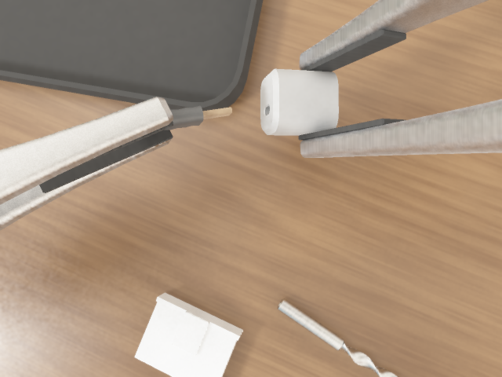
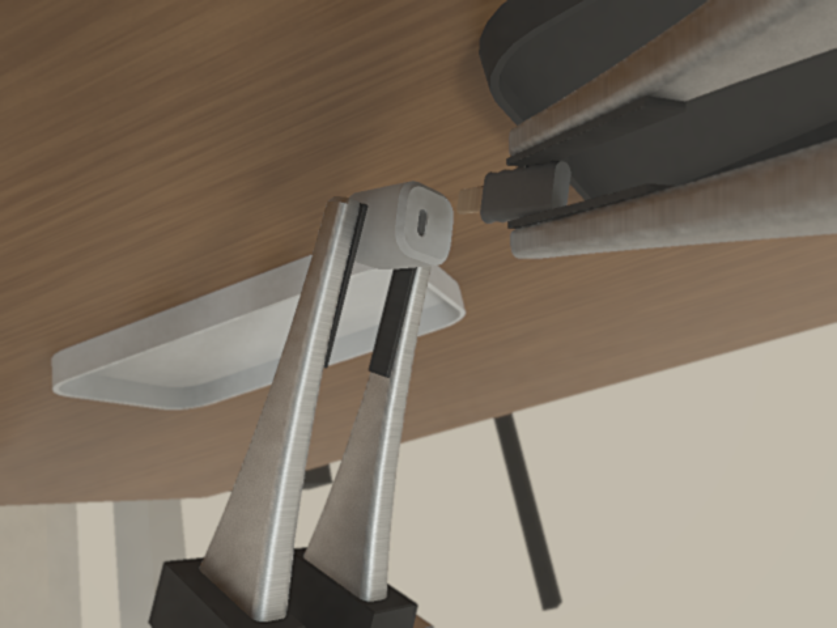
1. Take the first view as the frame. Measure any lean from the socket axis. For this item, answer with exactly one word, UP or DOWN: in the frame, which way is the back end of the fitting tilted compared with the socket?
DOWN
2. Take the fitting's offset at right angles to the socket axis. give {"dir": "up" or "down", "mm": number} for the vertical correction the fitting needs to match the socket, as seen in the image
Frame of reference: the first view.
{"dir": "up", "mm": 1}
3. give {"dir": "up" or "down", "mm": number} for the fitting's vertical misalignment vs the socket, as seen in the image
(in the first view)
{"dir": "down", "mm": 1}
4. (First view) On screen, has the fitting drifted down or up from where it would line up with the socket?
Down
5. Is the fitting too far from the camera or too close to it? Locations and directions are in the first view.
Too far from the camera, by 4 mm.
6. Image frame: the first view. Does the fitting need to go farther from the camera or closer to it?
Closer to the camera, by 4 mm.
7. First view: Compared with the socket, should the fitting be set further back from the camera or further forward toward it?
Further forward
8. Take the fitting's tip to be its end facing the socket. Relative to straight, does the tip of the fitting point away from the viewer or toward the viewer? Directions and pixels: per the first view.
away
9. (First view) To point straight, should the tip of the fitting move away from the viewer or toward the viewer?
toward
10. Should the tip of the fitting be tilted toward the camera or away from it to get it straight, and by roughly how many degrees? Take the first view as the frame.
Toward the camera, 7.4°
